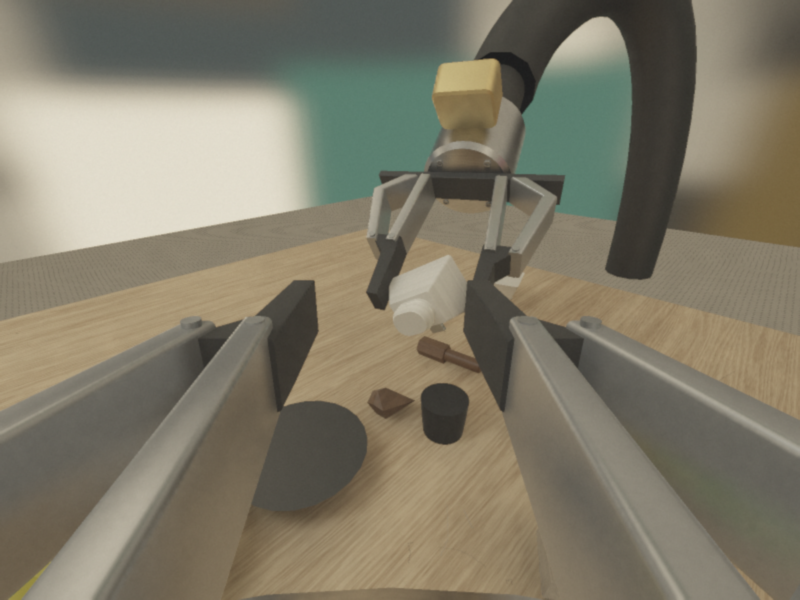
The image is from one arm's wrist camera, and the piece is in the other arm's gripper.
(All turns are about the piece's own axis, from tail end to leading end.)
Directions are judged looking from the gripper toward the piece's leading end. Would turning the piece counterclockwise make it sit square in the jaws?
yes

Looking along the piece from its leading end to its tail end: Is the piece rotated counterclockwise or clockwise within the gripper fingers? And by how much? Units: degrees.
counterclockwise, 31 deg
